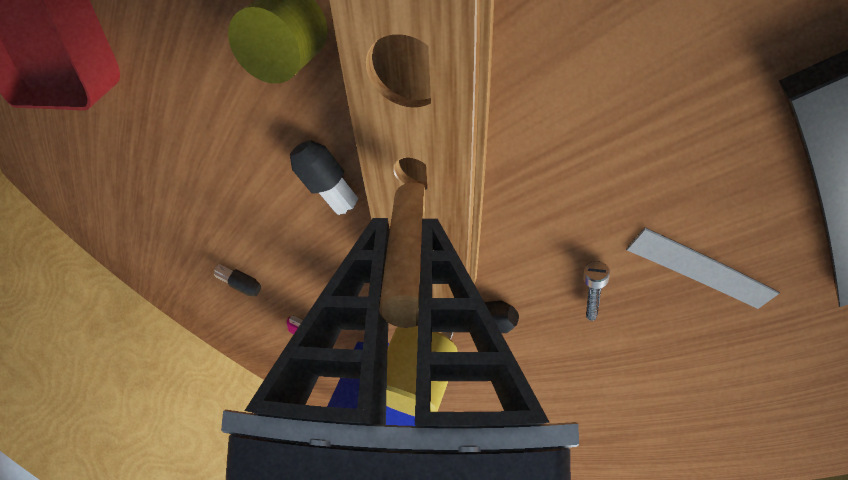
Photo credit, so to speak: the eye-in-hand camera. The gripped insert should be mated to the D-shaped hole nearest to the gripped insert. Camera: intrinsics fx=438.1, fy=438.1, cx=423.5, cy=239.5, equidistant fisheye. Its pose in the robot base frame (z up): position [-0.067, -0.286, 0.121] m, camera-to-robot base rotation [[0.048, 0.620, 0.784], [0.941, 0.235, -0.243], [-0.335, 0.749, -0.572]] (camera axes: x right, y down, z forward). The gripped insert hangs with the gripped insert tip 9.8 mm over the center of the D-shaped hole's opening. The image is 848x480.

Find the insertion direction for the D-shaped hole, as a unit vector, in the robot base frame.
[0.00, 0.00, -1.00]

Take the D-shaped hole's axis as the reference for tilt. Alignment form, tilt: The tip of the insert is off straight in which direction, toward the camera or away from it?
The tip is off straight by 17° away from the camera.

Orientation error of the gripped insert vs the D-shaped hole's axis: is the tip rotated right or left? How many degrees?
left, 13 deg

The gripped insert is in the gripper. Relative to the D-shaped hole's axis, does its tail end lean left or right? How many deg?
right, 13 deg

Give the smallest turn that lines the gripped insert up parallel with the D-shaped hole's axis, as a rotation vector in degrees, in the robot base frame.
[18, 10, 0]

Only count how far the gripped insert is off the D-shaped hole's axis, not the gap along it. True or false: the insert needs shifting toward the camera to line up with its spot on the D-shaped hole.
False

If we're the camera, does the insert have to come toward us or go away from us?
away from us

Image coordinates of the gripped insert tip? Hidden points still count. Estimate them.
[413, 196]

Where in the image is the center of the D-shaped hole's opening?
[413, 174]

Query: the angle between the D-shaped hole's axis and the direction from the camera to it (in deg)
48 deg

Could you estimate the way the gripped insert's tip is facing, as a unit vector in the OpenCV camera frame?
[0.03, -0.66, 0.75]

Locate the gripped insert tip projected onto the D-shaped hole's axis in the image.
[403, 194]

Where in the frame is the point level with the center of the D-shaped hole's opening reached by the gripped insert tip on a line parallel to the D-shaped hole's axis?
[423, 176]
